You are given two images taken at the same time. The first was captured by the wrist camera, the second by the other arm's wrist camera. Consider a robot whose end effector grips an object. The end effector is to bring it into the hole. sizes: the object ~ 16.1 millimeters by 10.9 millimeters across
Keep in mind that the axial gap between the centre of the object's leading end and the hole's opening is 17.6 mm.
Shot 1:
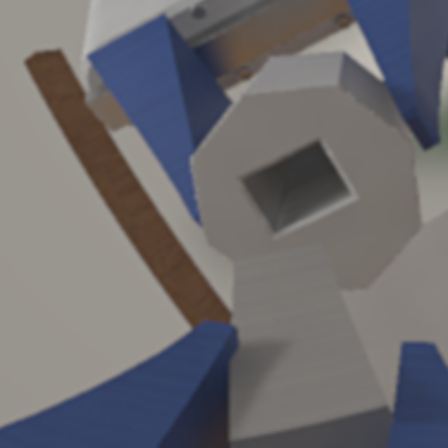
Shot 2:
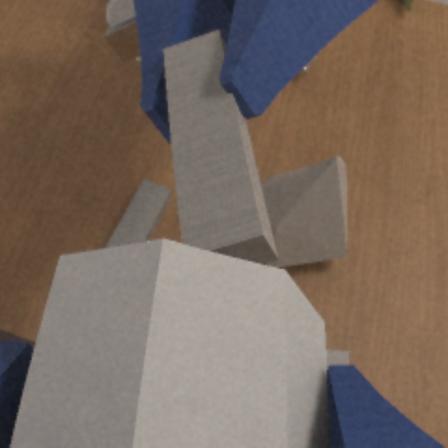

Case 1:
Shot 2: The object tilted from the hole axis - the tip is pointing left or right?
Right

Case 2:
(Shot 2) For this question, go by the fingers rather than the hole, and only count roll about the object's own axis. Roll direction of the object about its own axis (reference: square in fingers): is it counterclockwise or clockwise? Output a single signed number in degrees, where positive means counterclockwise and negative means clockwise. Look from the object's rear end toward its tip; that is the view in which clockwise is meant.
15.0

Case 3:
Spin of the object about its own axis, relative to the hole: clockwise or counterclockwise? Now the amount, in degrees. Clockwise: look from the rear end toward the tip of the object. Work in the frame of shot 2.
17.2 degrees clockwise

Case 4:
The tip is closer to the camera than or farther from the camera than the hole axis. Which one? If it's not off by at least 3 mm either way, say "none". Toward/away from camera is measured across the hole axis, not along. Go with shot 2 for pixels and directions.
Farther

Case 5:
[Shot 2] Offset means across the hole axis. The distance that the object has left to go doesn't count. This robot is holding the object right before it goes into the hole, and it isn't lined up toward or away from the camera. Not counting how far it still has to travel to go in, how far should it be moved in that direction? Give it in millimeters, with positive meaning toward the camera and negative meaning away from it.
+8.8 mm

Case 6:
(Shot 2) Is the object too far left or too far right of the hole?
right

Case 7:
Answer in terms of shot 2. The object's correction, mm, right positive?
-7.5 mm

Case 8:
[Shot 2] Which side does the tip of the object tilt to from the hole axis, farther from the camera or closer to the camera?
Farther

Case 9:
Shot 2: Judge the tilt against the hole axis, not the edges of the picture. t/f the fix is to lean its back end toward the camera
false
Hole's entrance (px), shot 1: [296, 189]
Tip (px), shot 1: [285, 279]
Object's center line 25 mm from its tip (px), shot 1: [294, 329]
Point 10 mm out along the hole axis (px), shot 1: [291, 207]
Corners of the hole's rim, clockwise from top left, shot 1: [239, 181], [319, 141], [353, 196], [274, 235]
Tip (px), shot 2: [232, 259]
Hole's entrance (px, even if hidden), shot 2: [185, 311]
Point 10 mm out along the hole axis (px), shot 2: [191, 263]
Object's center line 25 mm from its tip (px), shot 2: [215, 164]
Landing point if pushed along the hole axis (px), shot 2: [227, 338]
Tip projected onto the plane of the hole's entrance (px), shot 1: [293, 241]

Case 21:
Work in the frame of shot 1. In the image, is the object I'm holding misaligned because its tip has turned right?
No

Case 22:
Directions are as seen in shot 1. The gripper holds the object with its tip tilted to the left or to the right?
The tip is tilted to the left.
